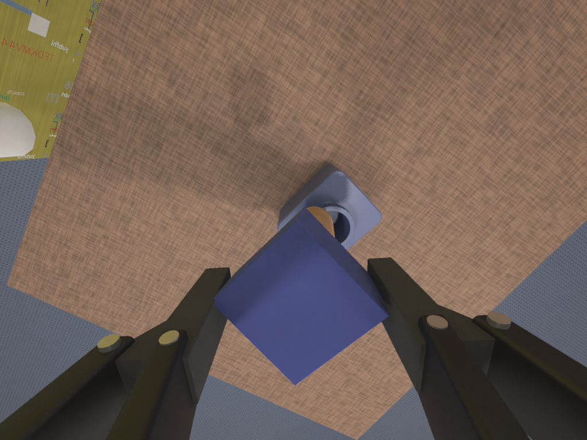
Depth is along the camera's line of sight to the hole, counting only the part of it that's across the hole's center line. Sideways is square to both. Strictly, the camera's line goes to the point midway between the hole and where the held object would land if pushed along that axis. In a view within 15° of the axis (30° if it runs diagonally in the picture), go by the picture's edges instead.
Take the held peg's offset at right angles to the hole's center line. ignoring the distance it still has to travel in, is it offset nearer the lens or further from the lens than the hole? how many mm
nearer the lens, 13 mm

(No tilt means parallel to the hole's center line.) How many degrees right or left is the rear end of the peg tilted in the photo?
5° left.

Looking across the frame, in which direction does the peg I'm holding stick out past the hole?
To the left.

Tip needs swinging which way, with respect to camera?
Toward the camera.
